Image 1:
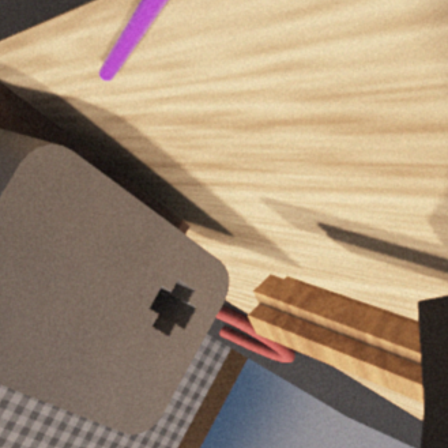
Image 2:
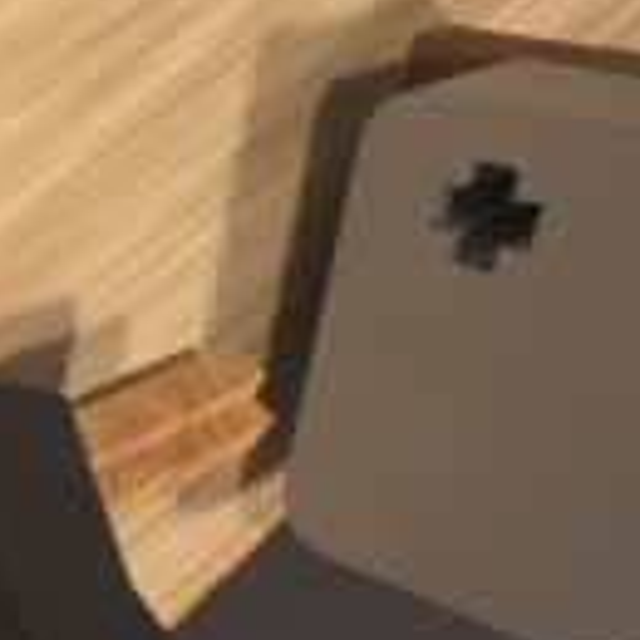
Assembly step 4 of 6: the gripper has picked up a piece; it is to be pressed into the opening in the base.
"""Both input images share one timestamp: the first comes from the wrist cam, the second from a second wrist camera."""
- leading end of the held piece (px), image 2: [223, 396]
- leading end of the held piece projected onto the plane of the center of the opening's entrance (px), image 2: [395, 312]
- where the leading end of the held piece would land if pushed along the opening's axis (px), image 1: [147, 256]
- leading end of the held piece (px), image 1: [269, 303]
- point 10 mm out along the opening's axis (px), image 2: [439, 234]

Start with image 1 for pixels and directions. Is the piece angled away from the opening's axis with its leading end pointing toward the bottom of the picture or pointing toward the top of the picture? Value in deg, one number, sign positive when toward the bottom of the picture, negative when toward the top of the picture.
0.3

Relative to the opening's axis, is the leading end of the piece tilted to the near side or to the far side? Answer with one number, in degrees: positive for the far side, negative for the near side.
0.2
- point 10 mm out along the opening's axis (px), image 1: [201, 320]

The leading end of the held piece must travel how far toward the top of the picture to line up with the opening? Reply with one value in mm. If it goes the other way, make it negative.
-8.5

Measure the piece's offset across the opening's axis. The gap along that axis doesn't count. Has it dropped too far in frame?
No
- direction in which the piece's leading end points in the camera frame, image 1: [-0.76, -0.29, 0.58]

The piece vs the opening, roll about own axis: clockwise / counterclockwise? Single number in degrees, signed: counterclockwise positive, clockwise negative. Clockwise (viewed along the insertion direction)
-22.8

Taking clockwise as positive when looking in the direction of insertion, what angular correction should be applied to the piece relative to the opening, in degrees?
-22.8°
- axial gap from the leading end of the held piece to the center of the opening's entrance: 38.3 mm
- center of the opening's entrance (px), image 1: [173, 308]
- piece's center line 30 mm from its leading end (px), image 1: [393, 350]
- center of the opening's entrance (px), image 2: [479, 217]
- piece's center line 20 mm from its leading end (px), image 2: [110, 450]

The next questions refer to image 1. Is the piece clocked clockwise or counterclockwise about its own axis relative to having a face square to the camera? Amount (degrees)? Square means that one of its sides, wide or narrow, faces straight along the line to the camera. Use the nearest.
clockwise, 33.3 deg

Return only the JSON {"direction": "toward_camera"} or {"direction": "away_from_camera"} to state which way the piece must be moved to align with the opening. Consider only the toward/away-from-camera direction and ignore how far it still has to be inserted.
{"direction": "away_from_camera"}

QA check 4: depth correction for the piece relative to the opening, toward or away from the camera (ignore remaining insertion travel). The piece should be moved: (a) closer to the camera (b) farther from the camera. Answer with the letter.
b

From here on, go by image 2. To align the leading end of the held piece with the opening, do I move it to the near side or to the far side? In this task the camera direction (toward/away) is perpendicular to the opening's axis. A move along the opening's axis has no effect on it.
near side

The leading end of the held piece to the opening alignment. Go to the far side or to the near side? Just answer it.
near side
